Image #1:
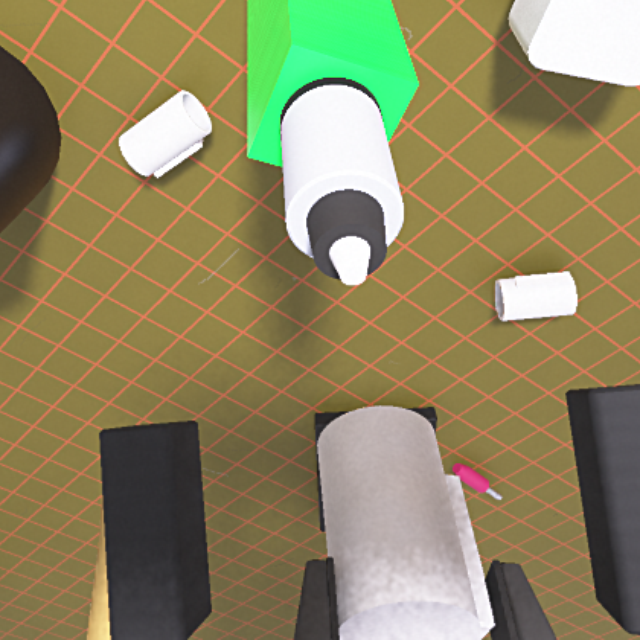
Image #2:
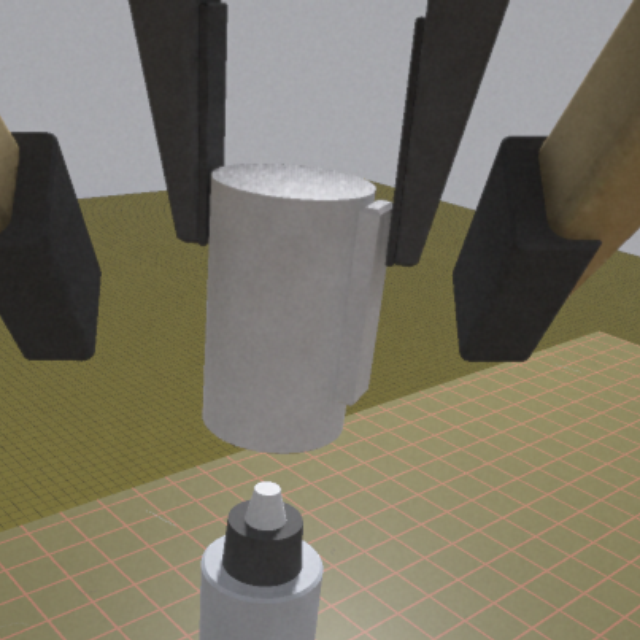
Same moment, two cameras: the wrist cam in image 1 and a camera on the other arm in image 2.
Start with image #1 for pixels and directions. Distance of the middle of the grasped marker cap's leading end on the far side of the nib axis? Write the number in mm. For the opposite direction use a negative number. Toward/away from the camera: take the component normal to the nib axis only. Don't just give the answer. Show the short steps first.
Image #1: leading end at (375, 442), nib at (353, 275)
Image #2: leading end at (273, 420), nib at (267, 488)
Let g be the gap along the axis, d the offset away from image #1's camera, and s the offset to the right in image #1
s ≈ -0.4 mm
In image #1 it looks 27.9 mm out along the axis: 0.67 g + 0.74 d = 27.9
In image #2 it looks 9.5 mm out along the axis: 0.85 g - 0.52 d + 0.01 s = 9.5
Solving: g = 22.0 mm, d = 17.7 mm
So: +17.7
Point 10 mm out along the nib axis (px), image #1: (359, 316)
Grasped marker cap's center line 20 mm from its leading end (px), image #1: (394, 553)
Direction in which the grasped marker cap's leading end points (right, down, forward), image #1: [0.00, -0.66, 0.75]
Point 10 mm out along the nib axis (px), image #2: (271, 436)
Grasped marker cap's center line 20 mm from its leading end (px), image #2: (285, 279)
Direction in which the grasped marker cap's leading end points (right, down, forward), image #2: [-0.08, 0.85, 0.51]
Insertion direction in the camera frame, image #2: [-0.07, 0.86, 0.51]
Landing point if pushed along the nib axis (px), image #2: (263, 549)
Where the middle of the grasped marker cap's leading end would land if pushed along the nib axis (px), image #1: (361, 345)
